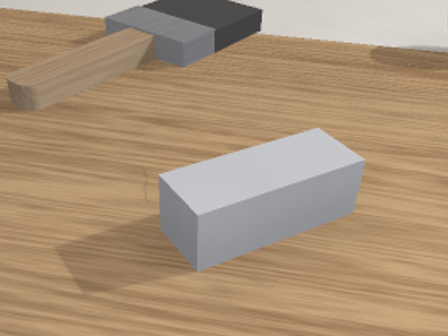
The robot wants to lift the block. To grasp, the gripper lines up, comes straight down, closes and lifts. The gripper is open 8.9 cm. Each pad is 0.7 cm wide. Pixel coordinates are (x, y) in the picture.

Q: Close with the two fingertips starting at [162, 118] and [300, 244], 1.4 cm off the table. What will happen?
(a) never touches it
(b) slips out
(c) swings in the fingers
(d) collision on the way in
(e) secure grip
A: e
